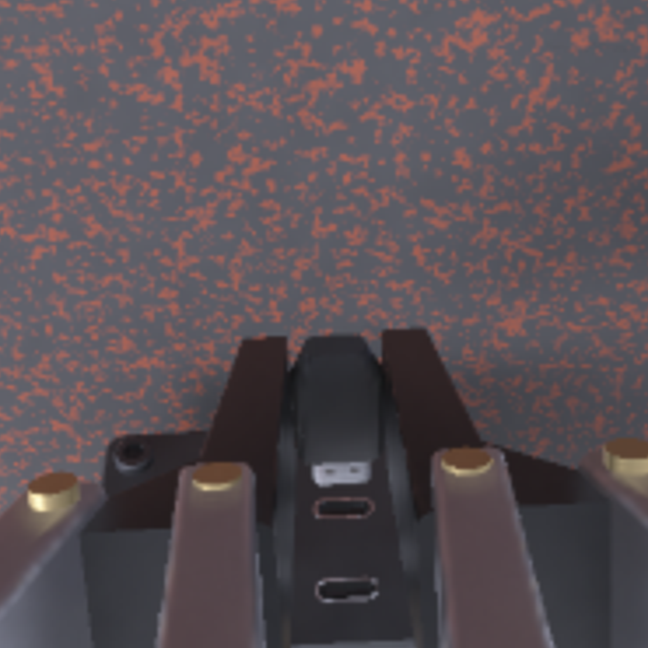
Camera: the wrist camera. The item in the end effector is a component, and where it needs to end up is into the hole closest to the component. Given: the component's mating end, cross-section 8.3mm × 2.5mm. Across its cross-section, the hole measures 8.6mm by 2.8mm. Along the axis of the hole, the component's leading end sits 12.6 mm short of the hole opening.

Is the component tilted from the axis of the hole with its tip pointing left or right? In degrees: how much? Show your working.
Tip at (342, 477)
20 mm back along its center line: (337, 390)
If it were straight, that would be at (337, 390)
The difference has a component of 0.1 px left
At about 7.42 px/mm, that's 0.1 / 7.42 = 0.0 mm
Its rear end leans asin(0.0 / 20) = 0° that way
Final answer: 0°
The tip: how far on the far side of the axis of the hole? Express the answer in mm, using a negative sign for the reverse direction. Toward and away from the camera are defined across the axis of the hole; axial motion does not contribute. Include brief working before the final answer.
Tip at (342, 477), hole at (343, 508)
Gap along the axis ≈ 12.6 mm
Pushed straight in, it lands at (345, 524)
Its miss has a component of 16.5 px to the near side
Scale that way ≈ 5.62 px/mm
Offset = 16.5 / 5.62 = 2.9 mm
Final answer: -2.9
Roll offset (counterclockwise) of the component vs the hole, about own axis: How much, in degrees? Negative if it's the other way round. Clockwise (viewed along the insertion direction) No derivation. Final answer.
1
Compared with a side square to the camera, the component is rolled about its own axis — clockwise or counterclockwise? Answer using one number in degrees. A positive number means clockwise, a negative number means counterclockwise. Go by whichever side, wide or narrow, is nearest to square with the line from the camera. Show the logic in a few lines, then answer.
Across its tip, its midline runs from (314, 478) to (370, 475)
Square to the camera, that would run from (314, 478) to (370, 475)
So it's rolled about 0°
Final answer: 0
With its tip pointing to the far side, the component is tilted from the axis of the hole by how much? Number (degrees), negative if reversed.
0
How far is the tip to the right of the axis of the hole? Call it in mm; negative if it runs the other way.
0.2
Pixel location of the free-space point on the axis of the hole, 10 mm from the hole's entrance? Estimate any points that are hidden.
(341, 470)
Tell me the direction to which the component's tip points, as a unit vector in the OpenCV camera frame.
[0.04, 0.76, 0.65]
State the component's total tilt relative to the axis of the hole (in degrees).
0°
